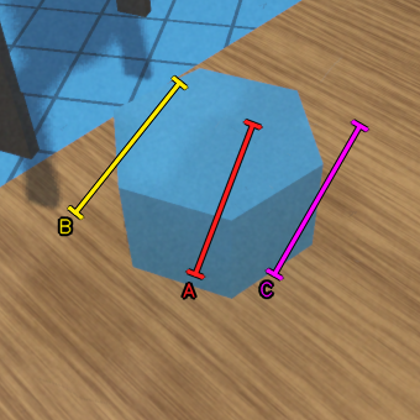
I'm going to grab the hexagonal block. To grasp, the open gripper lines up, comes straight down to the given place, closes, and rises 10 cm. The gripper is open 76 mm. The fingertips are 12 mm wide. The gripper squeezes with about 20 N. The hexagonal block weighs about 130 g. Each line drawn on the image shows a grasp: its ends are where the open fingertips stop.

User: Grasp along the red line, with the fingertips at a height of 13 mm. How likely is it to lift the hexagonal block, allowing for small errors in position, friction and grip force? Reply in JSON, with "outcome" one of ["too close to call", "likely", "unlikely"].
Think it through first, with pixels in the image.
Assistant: Open fingertips: (195, 274) and (252, 124)
Way in: clear.
The fingers overlap it by 27 mm from their tips.
Width at the pads: 65 mm
Once gripped, the pads press on it about 5° from head-on.
Weight: about 130 g
Center of mass: (215, 178), 4 mm horizontally from the middle of where it's gripped
The pads can hold that.
Answer: {"outcome": "likely"}
